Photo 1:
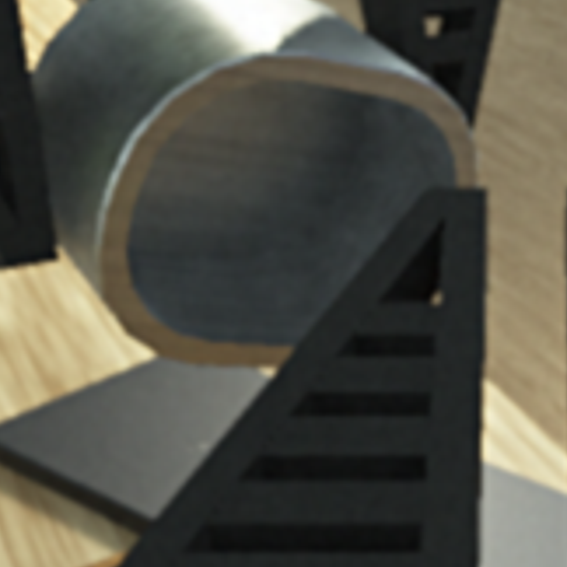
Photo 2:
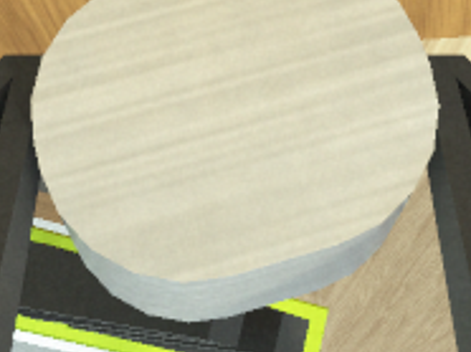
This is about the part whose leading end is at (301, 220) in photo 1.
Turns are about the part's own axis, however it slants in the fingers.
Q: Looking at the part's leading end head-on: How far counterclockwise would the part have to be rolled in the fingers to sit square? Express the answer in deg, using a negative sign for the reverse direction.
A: 17
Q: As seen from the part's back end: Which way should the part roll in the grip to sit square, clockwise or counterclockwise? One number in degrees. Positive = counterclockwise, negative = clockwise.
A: -17
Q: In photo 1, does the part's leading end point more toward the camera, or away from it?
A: Toward
